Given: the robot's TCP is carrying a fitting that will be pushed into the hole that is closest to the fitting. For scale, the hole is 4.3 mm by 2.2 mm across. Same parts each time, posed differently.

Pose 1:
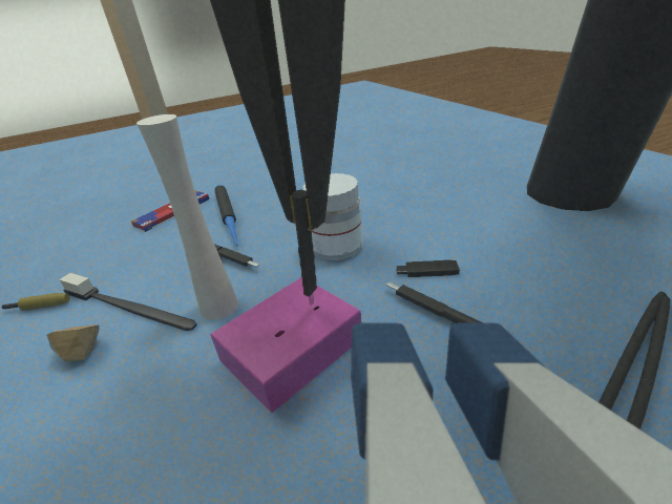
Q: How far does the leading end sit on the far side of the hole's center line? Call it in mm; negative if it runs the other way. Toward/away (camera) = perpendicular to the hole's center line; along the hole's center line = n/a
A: 0.0
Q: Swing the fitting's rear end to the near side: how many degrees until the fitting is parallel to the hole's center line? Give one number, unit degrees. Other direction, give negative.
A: -7
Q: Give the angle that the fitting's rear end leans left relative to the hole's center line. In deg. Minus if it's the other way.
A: -2
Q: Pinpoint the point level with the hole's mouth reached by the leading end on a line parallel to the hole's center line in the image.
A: (312, 308)
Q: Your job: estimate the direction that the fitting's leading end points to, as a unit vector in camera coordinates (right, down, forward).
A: [0.05, 0.75, 0.66]
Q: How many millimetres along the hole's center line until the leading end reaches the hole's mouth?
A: 3.6 mm

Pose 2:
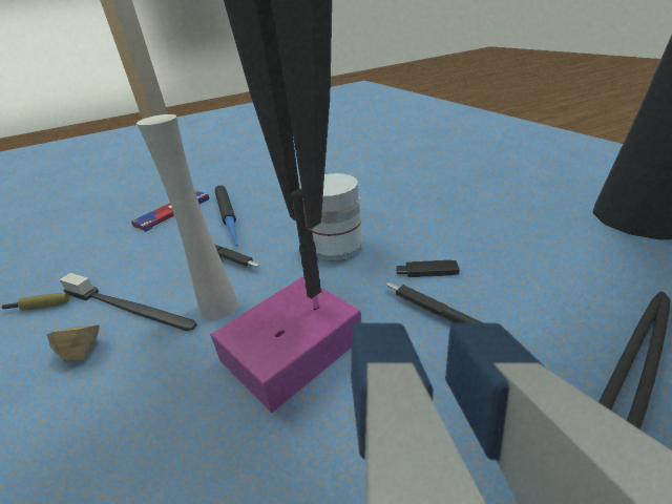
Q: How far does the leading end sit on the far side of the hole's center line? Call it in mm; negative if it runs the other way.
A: 0.0
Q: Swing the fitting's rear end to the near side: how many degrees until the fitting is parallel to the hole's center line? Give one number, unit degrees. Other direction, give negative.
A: 0
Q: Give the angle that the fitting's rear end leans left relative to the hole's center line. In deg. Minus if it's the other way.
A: 0
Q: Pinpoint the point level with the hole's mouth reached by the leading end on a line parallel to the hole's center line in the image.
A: (316, 308)
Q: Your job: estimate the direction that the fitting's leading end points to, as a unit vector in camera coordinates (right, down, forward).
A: [0.10, 0.82, 0.56]
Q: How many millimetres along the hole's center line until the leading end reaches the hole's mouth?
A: 0.1 mm

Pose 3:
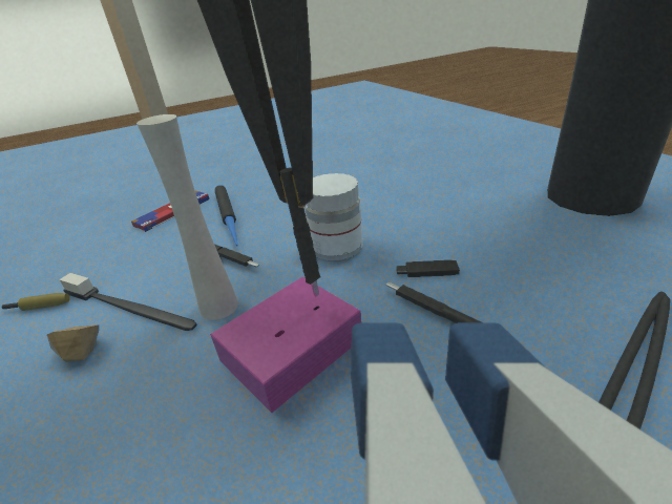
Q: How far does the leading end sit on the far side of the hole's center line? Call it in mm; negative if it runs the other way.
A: -0.7
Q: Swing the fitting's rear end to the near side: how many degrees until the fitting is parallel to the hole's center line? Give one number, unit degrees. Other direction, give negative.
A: +6
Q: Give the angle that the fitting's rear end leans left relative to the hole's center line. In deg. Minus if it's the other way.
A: +4
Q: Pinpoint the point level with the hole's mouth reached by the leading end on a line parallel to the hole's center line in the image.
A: (318, 308)
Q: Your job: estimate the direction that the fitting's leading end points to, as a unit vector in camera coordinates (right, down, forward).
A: [0.18, 0.86, 0.48]
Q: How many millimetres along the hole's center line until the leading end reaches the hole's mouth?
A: 9.6 mm

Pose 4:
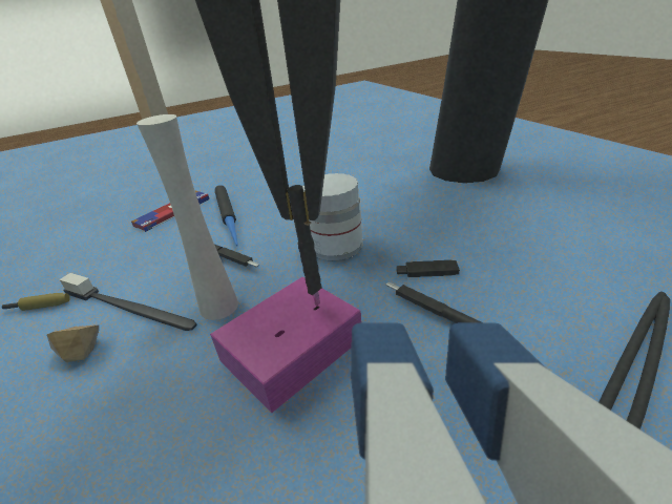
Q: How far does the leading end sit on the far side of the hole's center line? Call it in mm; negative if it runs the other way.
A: +0.6
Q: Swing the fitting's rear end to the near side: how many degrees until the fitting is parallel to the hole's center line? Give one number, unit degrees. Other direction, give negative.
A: +1
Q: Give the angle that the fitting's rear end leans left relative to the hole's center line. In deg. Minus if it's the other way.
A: +2
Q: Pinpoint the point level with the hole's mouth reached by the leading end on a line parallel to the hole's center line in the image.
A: (318, 307)
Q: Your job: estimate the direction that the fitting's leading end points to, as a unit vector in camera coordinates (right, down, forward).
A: [0.14, 0.82, 0.55]
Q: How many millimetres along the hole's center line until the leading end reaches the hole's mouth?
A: 1.9 mm
